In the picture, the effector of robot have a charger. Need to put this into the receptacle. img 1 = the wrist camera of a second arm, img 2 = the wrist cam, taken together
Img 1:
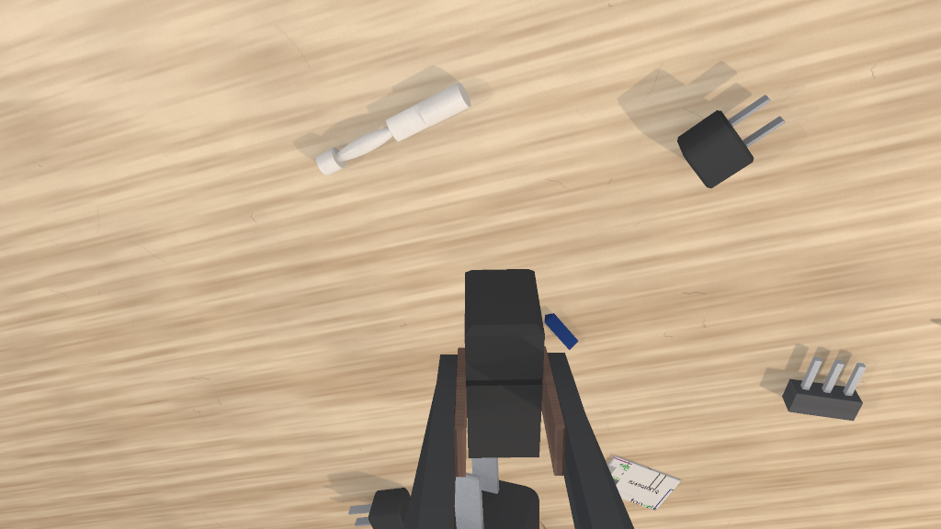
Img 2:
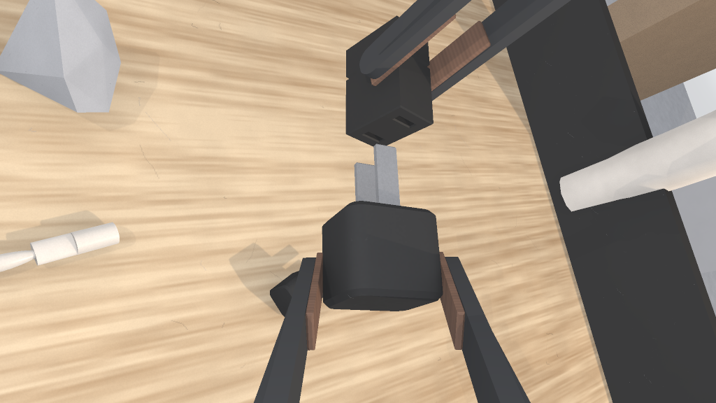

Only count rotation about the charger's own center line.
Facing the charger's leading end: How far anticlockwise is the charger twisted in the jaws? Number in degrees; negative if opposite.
26
